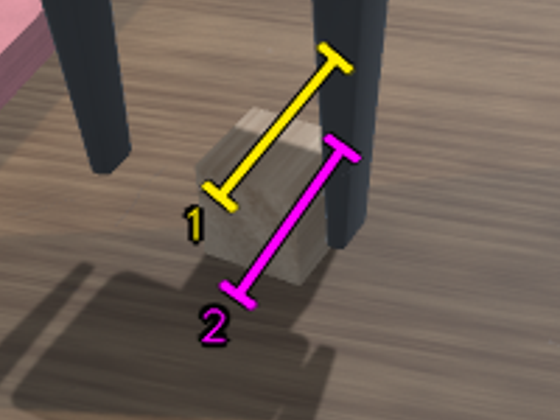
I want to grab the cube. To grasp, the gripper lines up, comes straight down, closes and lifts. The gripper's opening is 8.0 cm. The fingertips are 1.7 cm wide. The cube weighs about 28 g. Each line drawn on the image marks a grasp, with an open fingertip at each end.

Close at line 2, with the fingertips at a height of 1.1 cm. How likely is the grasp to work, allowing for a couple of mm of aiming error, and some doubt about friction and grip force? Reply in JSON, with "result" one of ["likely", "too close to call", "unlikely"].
{"result": "likely"}
